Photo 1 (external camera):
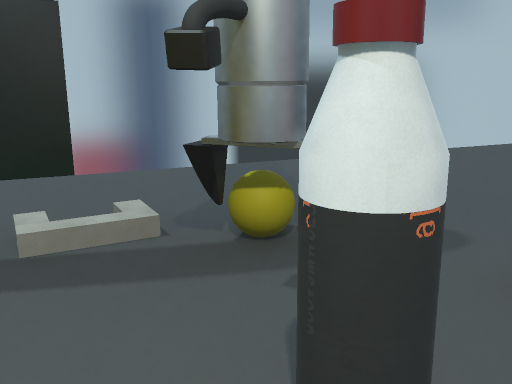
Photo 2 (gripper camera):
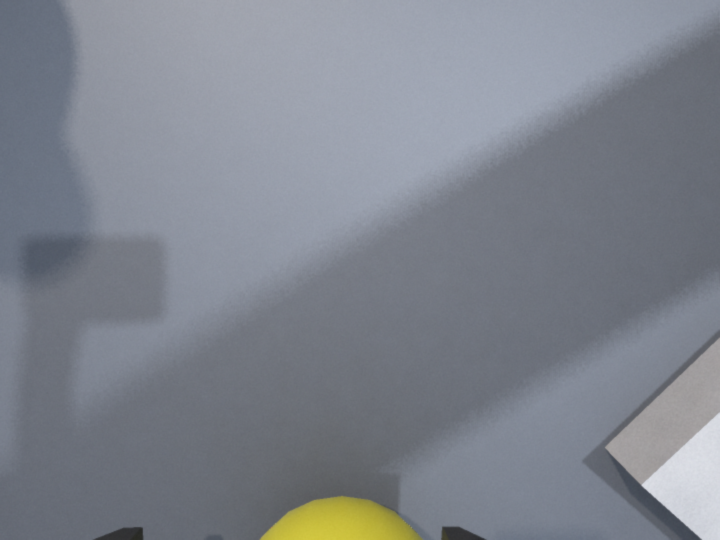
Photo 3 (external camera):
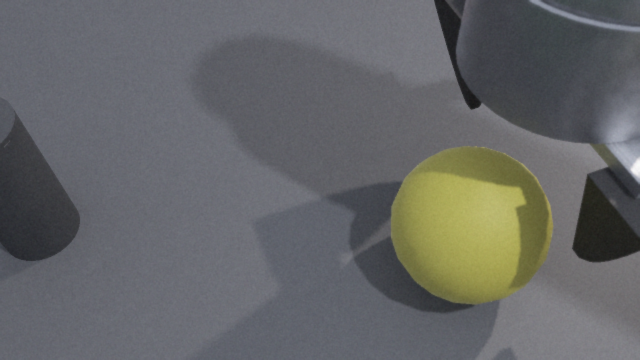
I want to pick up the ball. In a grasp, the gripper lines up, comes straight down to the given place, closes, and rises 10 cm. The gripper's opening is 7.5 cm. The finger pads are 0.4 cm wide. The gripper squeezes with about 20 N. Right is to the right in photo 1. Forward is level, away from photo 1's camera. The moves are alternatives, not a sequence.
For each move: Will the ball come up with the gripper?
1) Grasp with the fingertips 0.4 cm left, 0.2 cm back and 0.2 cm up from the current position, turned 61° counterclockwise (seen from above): No.
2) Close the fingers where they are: No.
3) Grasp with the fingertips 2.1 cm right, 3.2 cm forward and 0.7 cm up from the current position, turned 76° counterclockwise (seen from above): No.
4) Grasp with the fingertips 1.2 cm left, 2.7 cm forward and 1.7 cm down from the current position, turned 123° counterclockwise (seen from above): Yes.
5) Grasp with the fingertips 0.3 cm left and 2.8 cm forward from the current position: Yes.
